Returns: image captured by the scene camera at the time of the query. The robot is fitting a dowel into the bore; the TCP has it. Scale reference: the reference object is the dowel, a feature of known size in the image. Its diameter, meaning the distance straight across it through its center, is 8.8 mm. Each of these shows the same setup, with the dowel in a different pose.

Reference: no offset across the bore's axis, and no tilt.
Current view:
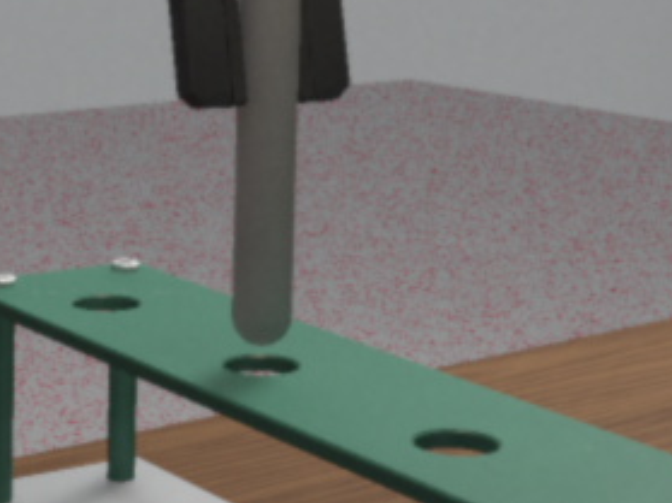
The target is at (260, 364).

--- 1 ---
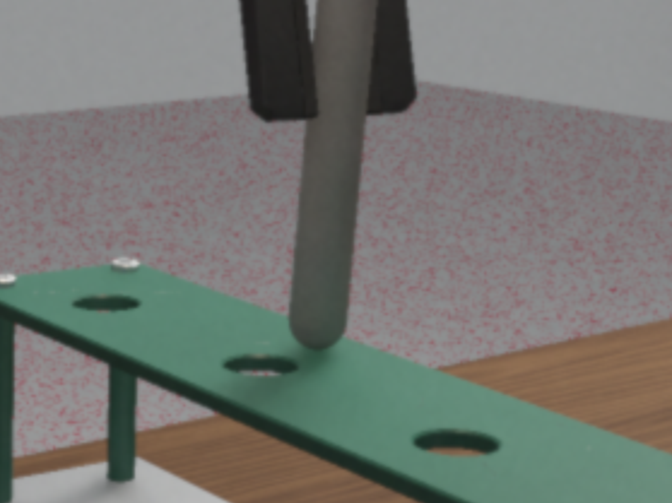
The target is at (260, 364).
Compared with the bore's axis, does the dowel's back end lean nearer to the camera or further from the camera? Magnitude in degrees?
nearer, 2°

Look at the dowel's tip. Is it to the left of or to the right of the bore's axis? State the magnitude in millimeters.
right, 7.9 mm

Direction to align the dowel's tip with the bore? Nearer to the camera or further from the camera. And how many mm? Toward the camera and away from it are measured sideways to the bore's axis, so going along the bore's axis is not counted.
nearer, 9.3 mm
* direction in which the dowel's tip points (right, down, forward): [-0.08, 0.99, 0.12]

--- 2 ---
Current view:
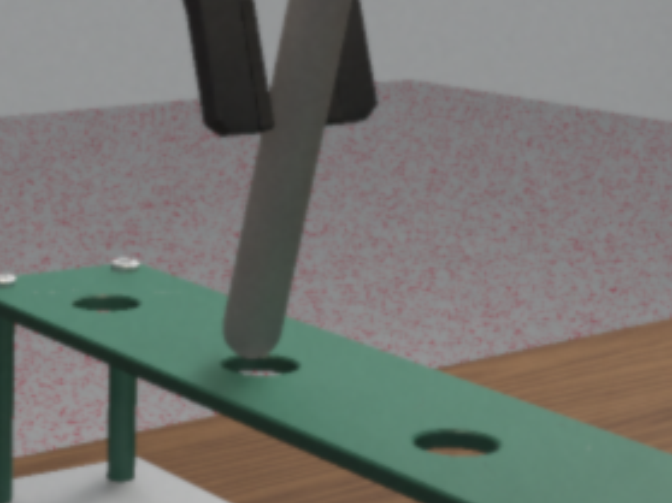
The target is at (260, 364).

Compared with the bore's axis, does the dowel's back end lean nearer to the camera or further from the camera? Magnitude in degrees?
nearer, 7°

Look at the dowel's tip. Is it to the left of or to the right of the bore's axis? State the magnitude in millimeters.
left, 2.1 mm

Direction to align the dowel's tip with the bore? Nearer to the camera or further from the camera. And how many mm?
nearer, 3.5 mm
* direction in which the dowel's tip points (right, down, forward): [-0.19, 0.96, 0.20]

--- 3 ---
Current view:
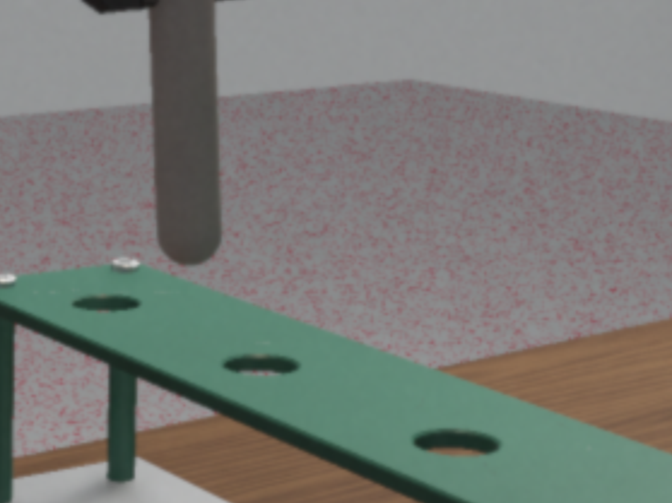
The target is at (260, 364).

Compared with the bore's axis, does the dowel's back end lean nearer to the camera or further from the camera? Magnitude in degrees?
nearer, 2°

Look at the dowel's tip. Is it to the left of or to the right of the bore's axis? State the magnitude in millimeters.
left, 10.0 mm

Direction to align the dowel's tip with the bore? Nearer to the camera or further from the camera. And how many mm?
further, 22.7 mm
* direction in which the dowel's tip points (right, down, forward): [0.03, 0.99, 0.13]

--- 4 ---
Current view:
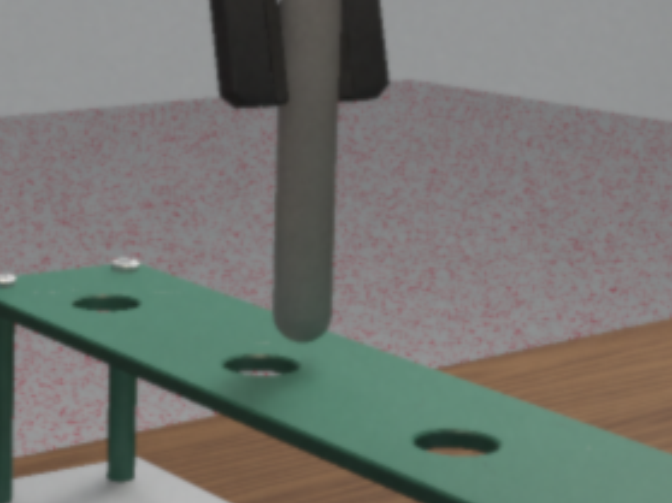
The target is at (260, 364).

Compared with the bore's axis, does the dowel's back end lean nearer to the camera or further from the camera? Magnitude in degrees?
0°

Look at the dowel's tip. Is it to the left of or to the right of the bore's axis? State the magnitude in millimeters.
right, 5.8 mm

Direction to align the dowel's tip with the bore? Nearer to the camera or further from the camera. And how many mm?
nearer, 3.2 mm
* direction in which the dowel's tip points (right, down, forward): [-0.02, 1.00, 0.08]

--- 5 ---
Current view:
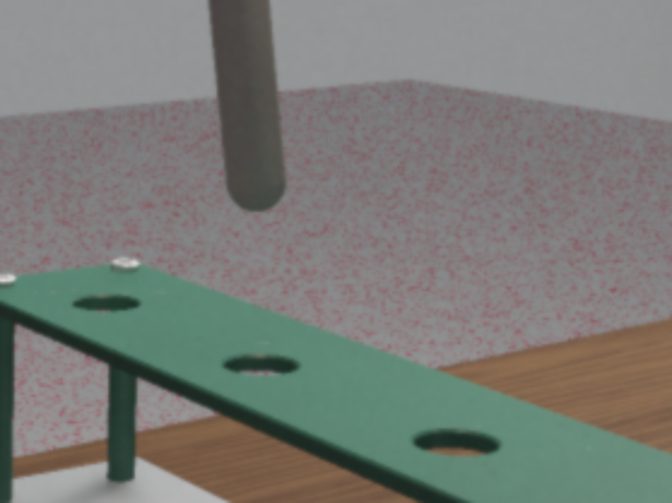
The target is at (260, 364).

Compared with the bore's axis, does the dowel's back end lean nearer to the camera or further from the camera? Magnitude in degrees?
nearer, 4°

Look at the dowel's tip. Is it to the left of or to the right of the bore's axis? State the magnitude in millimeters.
left, 0.8 mm

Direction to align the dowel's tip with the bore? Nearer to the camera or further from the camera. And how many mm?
nearer, 1.5 mm
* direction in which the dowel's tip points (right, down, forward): [0.10, 0.98, 0.15]

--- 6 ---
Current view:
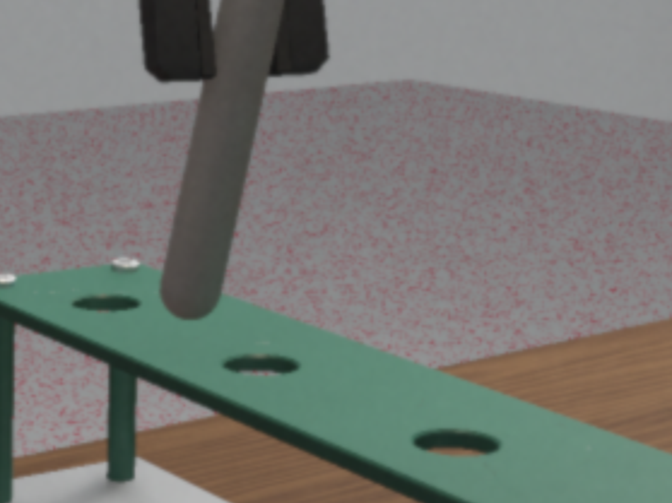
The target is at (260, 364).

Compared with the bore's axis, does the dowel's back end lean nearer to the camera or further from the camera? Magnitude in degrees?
0°

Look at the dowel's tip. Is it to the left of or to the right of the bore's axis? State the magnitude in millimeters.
left, 11.0 mm

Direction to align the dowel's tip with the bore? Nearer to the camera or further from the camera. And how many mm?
further, 6.5 mm
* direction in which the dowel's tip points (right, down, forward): [-0.21, 0.97, 0.09]

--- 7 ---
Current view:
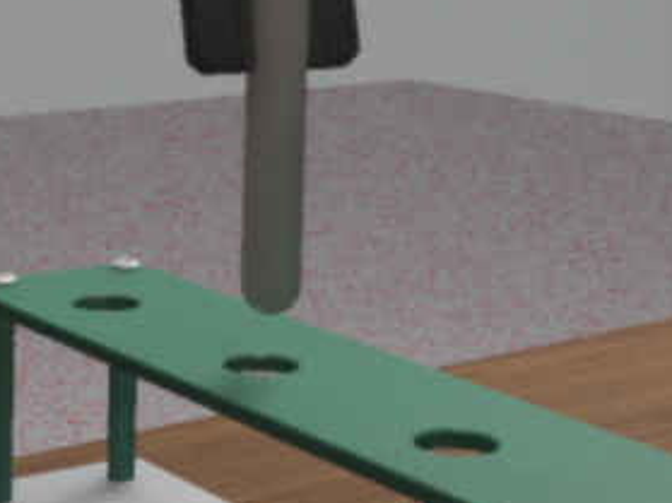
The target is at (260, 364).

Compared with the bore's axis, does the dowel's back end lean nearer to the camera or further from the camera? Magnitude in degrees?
0°

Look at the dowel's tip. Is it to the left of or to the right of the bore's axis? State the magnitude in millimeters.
right, 1.2 mm

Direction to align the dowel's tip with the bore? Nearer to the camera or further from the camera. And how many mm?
further, 2.2 mm
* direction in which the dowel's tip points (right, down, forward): [-0.02, 1.00, 0.08]
